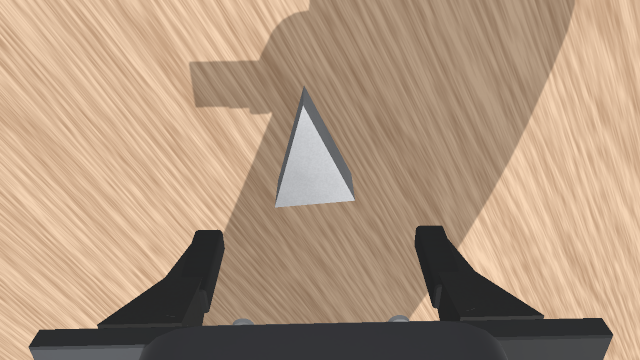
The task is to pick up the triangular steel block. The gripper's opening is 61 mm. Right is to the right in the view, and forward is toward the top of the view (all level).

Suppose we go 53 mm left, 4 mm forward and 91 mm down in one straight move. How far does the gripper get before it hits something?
About 66 mm
